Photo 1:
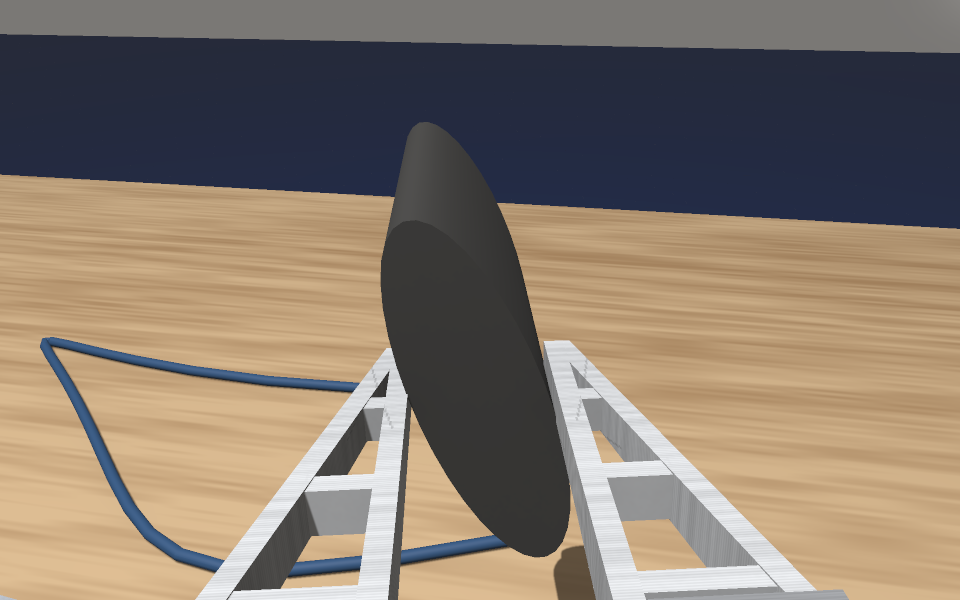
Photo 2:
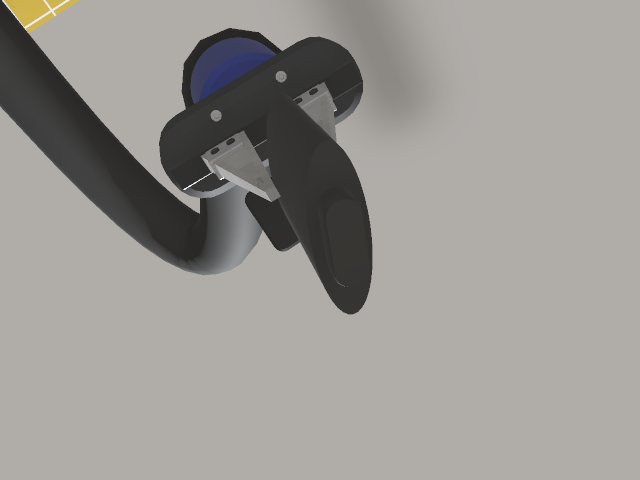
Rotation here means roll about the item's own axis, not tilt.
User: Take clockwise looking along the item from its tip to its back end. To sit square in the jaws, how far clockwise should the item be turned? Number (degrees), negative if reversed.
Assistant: -19
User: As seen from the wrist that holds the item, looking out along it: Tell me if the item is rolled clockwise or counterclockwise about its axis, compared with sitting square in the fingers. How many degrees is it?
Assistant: Counterclockwise, 19°
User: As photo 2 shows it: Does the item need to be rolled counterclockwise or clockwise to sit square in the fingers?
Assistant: Counterclockwise
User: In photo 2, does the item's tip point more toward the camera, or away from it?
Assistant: Toward
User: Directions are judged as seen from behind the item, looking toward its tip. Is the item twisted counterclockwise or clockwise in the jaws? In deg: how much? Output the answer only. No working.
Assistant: Counterclockwise, 19°
